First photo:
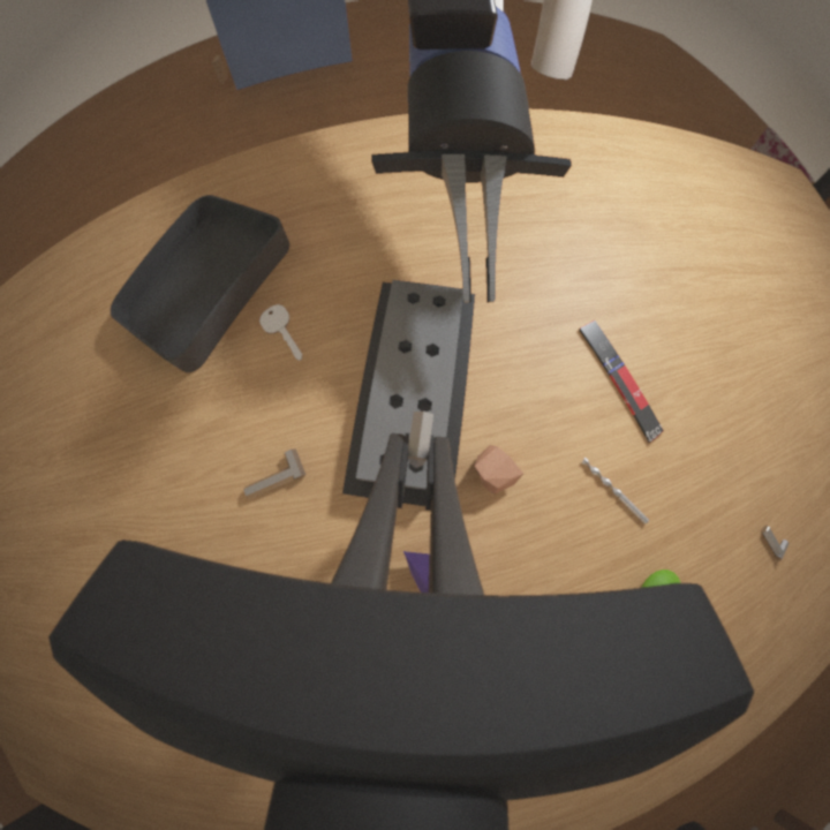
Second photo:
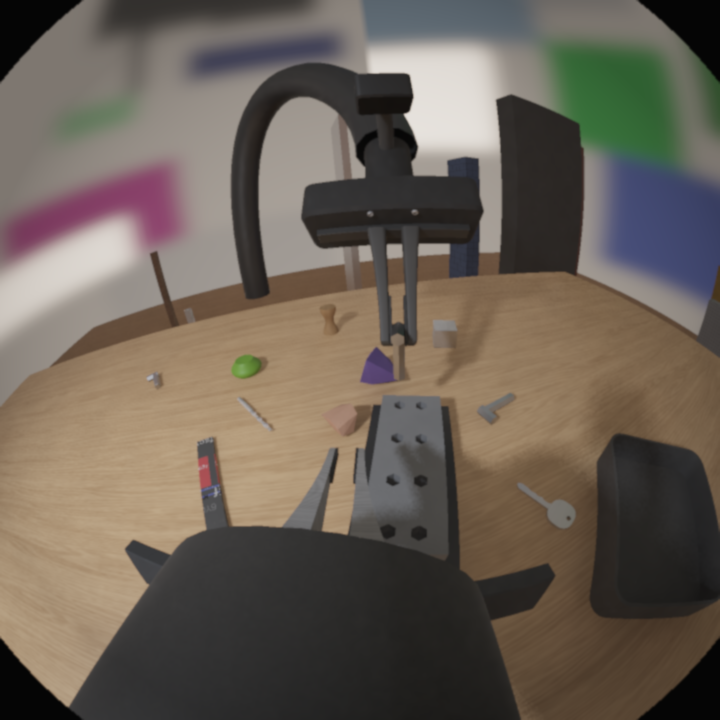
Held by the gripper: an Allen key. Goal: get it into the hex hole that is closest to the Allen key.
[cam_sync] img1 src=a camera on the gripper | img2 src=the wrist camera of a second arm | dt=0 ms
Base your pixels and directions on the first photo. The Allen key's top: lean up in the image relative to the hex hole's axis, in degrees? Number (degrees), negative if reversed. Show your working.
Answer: Bottom at (417, 459)
30 mm back along its center line: (418, 450)
If it were straight, that would be at (417, 450)
The difference has a component of 0.2 px up in the image
At about 2.2 px/mm, that's 0.2 / 2.2 = 0.1 mm
Its top leans asin(0.1 / 30) = 0° that way
=> 0
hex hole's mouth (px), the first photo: (416, 465)
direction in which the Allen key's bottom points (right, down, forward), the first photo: [-0.01, 0.24, 0.97]
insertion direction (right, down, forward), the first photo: [0.00, 0.24, 0.97]
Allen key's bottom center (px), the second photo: (399, 377)
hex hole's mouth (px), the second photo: (399, 405)
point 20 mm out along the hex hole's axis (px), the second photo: (399, 386)
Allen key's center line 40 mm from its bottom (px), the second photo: (398, 331)
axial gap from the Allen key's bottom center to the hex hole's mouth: 28.7 mm
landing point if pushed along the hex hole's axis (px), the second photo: (399, 405)
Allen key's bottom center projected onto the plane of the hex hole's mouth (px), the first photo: (416, 464)
